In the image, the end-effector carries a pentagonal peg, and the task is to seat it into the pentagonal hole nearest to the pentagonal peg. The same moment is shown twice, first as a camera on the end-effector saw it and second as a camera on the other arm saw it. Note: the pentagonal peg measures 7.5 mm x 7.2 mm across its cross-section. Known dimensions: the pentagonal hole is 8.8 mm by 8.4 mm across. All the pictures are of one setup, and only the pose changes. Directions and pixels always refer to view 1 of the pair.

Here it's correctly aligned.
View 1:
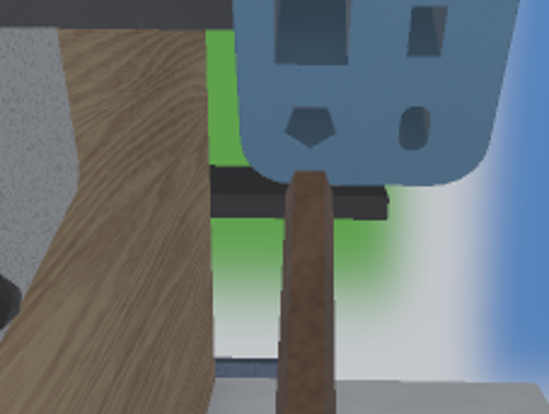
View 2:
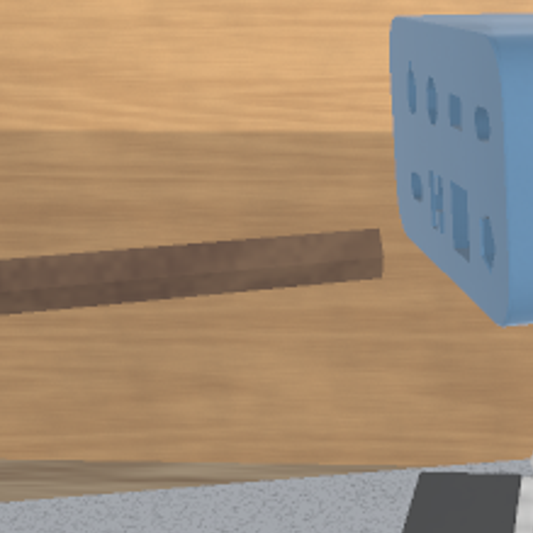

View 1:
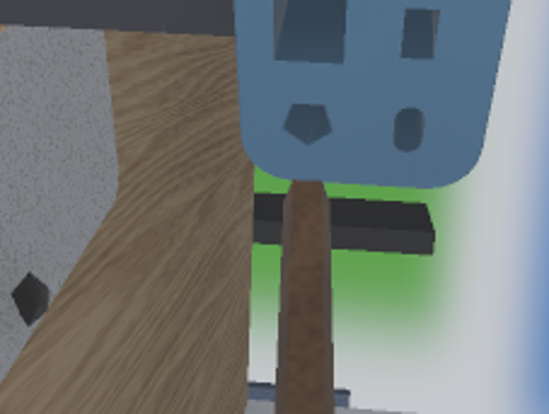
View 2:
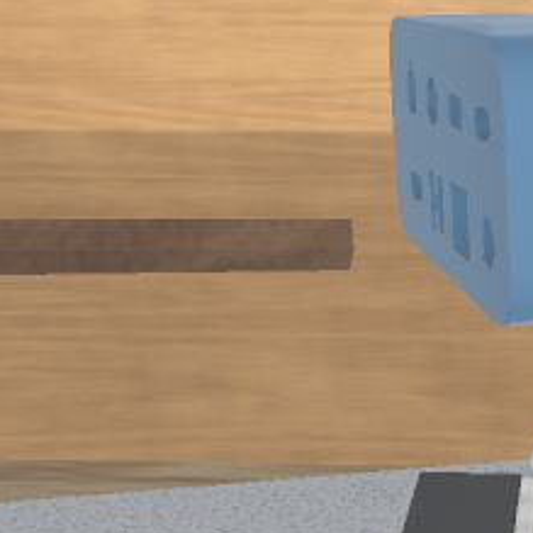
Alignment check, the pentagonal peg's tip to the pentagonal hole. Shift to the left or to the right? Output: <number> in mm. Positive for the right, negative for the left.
-2
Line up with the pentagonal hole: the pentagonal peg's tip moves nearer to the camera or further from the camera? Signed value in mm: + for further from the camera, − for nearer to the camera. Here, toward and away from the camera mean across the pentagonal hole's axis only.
0
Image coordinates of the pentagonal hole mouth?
(307, 124)
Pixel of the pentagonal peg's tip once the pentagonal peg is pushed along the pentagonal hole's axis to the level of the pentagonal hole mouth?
(317, 126)
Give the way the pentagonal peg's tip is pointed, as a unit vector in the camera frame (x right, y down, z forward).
[0.02, -0.71, 0.71]
